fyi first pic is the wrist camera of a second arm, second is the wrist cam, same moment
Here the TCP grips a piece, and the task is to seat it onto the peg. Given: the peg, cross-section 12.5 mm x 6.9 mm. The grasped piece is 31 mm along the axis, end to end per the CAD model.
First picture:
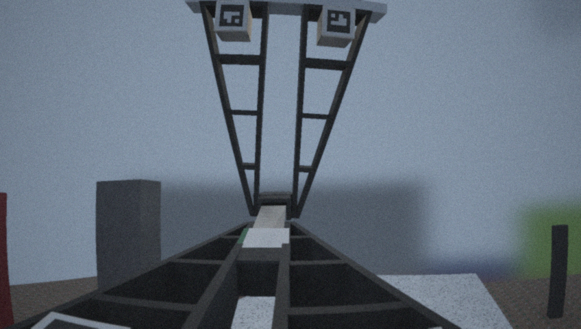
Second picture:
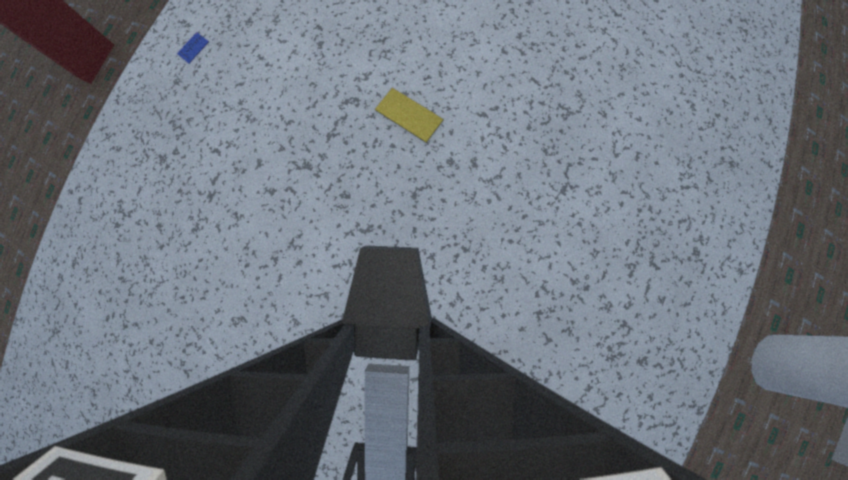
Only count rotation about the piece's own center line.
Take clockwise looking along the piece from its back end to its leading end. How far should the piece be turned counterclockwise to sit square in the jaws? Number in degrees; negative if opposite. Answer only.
4
